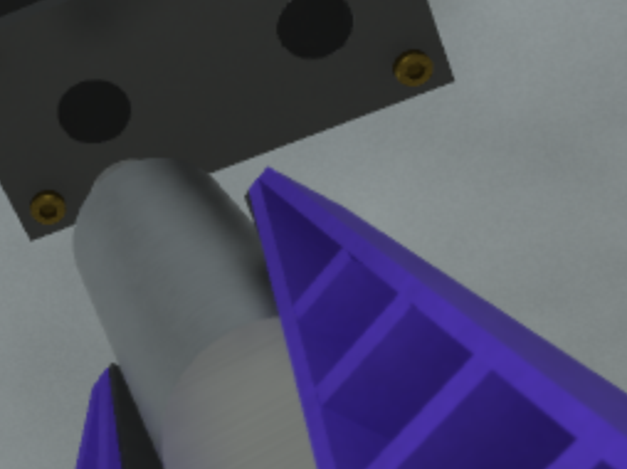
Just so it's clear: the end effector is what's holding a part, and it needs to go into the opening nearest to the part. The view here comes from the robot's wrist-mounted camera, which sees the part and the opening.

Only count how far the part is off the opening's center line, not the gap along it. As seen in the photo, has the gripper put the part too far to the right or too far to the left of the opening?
It has put it too far to the right.
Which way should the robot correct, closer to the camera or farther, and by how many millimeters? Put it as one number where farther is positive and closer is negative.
+3.0 mm
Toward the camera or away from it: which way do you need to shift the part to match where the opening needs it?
Away
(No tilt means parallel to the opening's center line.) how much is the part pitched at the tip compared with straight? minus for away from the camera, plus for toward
-11°
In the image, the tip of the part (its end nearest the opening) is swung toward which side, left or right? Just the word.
left
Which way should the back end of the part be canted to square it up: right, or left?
It should be canted left.
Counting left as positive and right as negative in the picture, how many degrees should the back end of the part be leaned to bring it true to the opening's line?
9°
